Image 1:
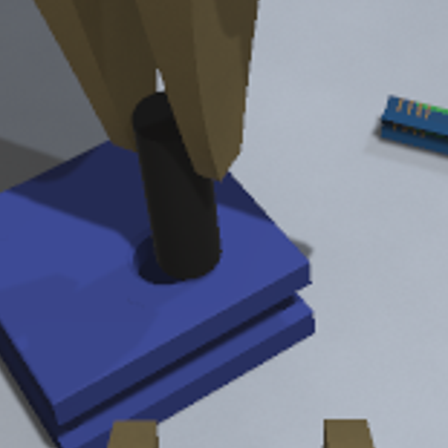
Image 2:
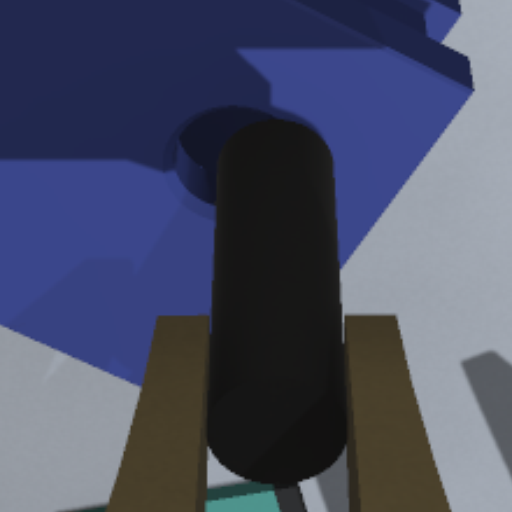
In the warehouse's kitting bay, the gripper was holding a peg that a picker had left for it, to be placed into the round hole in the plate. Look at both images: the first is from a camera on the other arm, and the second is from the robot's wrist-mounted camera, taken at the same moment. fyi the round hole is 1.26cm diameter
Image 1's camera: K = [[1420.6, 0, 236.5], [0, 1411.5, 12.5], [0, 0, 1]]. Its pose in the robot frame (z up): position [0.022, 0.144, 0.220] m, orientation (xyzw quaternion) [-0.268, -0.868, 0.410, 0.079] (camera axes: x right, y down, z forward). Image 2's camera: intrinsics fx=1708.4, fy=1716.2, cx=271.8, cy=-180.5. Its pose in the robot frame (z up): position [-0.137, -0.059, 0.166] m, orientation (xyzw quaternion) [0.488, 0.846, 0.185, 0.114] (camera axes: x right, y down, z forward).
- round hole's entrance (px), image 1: (166, 253)
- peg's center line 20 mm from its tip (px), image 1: (177, 178)
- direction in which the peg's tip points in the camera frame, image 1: [0.07, 0.74, 0.66]
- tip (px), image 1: (188, 252)
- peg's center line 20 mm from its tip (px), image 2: (276, 302)
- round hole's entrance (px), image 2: (233, 165)
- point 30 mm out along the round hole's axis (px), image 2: (222, 375)
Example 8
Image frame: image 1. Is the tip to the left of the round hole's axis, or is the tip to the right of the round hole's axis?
right
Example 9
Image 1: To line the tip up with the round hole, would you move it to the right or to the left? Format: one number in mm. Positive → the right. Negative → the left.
-4
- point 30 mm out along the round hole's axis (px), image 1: (146, 138)
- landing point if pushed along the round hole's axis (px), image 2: (275, 159)
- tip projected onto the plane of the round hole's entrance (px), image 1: (189, 257)
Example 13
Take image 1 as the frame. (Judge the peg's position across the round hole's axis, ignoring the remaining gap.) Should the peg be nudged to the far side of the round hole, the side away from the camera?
Yes
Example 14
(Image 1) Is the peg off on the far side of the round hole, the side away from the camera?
No
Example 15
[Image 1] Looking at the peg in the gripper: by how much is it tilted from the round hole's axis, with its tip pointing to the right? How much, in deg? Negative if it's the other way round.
0
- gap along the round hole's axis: 1 mm
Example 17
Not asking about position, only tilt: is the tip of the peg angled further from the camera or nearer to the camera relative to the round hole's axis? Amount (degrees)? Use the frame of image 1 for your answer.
1° further
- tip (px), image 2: (275, 167)
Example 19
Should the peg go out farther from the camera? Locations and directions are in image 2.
Yes
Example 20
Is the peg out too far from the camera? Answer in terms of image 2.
No
